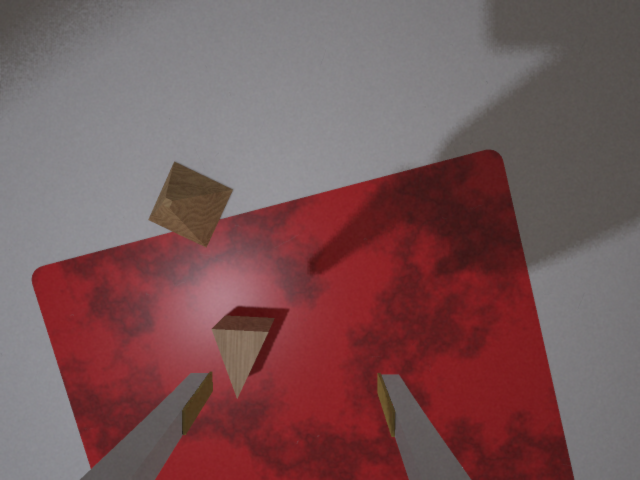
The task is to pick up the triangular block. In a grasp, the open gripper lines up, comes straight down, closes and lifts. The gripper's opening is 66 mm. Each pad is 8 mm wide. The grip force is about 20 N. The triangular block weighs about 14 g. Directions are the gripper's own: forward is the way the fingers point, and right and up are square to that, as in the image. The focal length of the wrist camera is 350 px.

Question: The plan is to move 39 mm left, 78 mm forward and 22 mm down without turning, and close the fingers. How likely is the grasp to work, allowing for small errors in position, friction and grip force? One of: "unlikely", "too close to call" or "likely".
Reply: too close to call
